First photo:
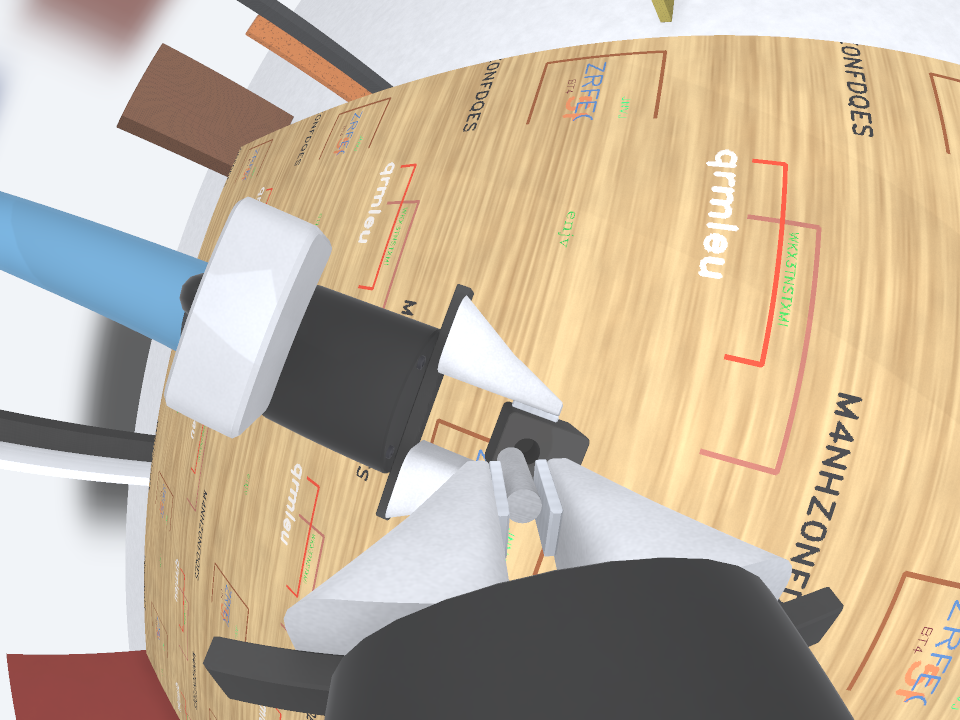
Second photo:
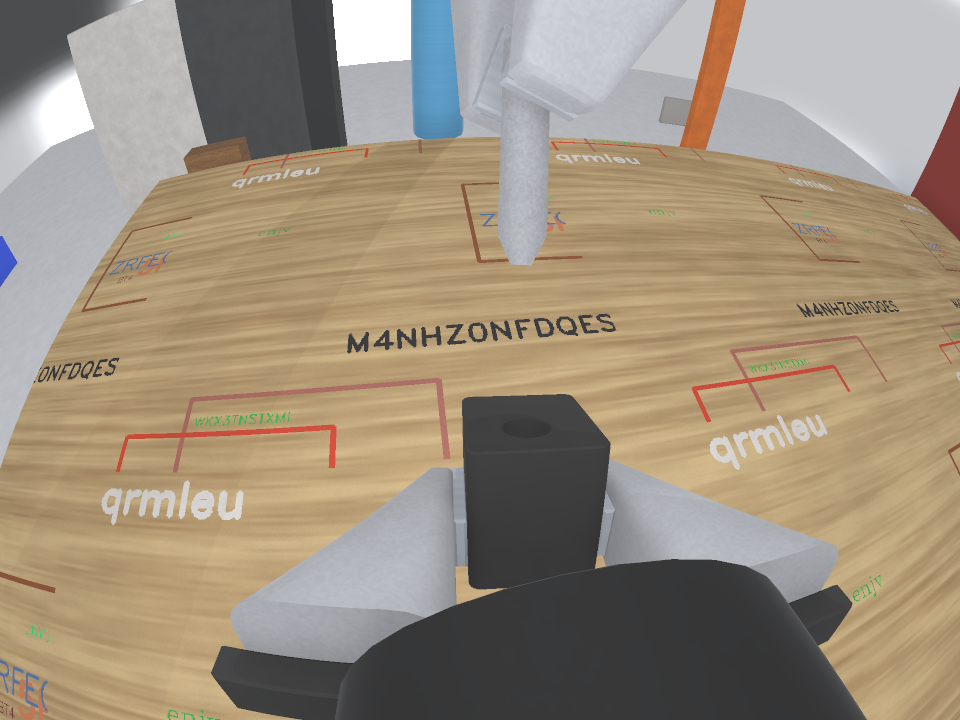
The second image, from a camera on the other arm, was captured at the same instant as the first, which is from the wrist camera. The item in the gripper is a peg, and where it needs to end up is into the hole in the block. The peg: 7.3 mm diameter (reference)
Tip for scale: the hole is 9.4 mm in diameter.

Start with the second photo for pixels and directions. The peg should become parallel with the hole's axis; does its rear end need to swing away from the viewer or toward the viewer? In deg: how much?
toward, 1 degree
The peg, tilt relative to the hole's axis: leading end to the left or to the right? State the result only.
left
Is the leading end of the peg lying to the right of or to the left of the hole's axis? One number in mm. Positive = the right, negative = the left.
-1.3
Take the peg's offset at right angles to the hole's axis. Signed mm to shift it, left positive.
-1.3 mm
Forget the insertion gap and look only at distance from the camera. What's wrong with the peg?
Too close to the camera.
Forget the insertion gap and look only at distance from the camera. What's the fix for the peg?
Move it away from the camera.
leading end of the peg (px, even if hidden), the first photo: (509, 455)
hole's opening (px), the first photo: (526, 451)
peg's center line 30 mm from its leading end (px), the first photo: (520, 495)
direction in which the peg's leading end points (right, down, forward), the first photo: [-0.02, -0.06, 1.00]
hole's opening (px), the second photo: (526, 427)
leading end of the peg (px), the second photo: (520, 264)
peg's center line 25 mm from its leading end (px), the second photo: (525, 105)
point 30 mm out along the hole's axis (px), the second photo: (528, 263)
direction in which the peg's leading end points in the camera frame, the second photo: [-0.03, 0.98, 0.20]
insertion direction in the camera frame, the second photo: [0.00, 0.98, 0.22]
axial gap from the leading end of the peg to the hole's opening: 29.9 mm
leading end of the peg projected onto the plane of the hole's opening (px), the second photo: (518, 450)
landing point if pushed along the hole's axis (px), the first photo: (502, 434)
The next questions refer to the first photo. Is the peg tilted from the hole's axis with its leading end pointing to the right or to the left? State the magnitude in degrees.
0 degrees
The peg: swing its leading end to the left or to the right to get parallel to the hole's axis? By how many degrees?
0 degrees
